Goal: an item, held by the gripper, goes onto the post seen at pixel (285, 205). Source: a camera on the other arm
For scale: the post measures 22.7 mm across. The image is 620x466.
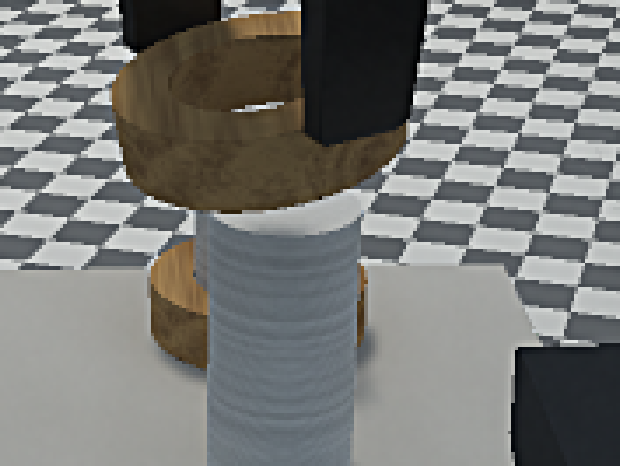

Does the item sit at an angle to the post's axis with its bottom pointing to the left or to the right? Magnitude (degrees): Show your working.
Bottom at (264, 141)
10 mm back along its center line: (254, 75)
If it were straight, that would be at (266, 71)
The difference has a component of 11.1 px to the left
At about 7.5 px/mm, that's 11.1 / 7.5 = 1.5 mm
Its tail end leans asin(1.5 / 10) = 9° that way, so its bottom points to the right
=> 9° right
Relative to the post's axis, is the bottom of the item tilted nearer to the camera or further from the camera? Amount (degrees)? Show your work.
Bottom at (264, 141)
10 mm back along its center line: (254, 75)
If it were straight, that would be at (266, 71)
The difference has a component of 2.8 px nearer to the camera
At about 2.35 px/mm, that's 2.8 / 2.35 = 1.2 mm
Its tail end leans asin(1.2 / 10) = 7° that way, so its bottom points further from the camera
=> 7° further
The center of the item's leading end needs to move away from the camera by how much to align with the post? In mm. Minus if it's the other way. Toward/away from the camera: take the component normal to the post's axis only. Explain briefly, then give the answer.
Bottom at (264, 141), post at (285, 205)
Gap along the axis ≈ 16.5 mm
Pushed straight on, it lands at (262, 253)
Its miss has a component of 47.8 px nearer to the camera
Scale that way ≈ 2.74 px/mm
Offset = 47.8 / 2.74 = 17.4 mm
=> 17.4
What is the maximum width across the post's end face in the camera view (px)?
153
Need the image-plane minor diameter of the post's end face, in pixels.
58
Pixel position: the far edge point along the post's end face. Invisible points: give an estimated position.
(285, 177)
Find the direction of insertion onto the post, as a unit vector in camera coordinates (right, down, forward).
[0.00, 0.93, 0.36]
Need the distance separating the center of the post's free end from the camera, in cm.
26.5 cm
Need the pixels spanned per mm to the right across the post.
6.8
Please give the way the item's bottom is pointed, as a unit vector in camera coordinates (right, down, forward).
[0.16, 0.88, 0.46]
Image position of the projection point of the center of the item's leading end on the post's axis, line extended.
(287, 100)
